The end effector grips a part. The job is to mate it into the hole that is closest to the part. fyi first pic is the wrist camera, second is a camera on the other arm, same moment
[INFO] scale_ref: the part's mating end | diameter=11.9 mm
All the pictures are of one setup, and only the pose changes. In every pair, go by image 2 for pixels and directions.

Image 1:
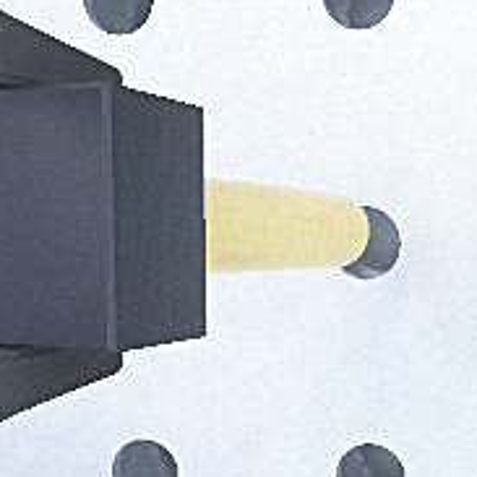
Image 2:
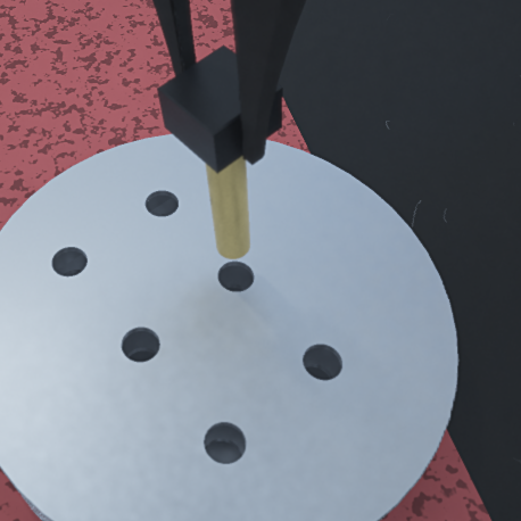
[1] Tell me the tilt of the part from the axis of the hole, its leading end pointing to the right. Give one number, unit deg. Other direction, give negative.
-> 7
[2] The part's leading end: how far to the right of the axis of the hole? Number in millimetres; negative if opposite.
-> -2.2

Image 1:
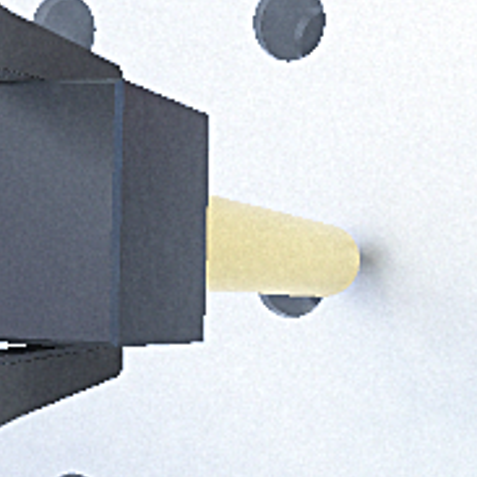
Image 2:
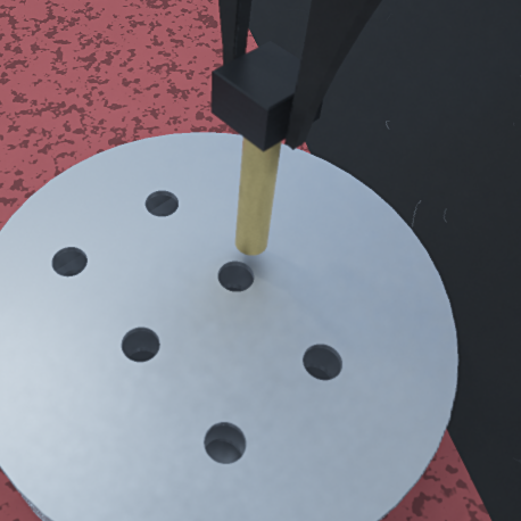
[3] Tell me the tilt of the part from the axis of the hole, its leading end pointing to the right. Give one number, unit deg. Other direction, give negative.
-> 2
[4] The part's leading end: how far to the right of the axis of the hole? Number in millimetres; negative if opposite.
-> 3.7
